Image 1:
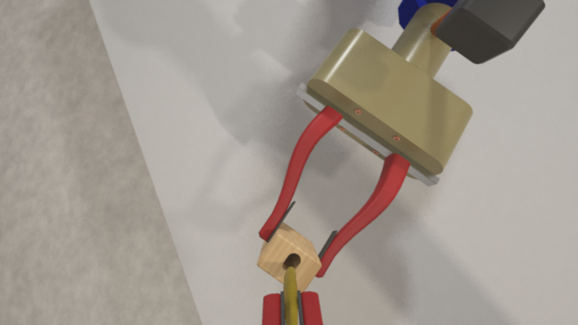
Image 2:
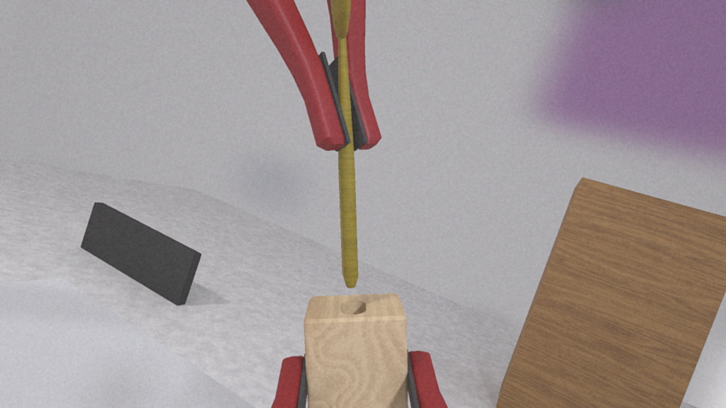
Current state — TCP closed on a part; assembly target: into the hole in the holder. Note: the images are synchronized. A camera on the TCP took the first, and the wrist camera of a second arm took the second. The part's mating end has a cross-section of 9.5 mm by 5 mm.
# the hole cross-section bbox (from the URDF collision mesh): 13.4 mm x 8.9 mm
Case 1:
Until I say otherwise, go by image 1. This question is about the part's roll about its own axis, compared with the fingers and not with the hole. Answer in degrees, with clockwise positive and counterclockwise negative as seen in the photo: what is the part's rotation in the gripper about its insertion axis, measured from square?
+28°
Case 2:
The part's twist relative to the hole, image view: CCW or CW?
CCW
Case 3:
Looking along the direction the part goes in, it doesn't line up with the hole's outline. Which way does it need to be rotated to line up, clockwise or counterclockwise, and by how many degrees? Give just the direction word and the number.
clockwise 10
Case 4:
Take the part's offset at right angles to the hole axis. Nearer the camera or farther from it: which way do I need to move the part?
Nearer the camera.
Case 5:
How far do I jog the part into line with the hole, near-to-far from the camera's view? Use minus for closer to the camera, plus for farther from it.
-3.5 mm
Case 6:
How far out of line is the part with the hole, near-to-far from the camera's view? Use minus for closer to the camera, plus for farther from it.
+3.5 mm
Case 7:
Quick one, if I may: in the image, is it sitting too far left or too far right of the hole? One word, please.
left
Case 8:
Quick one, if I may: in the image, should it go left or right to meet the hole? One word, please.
right
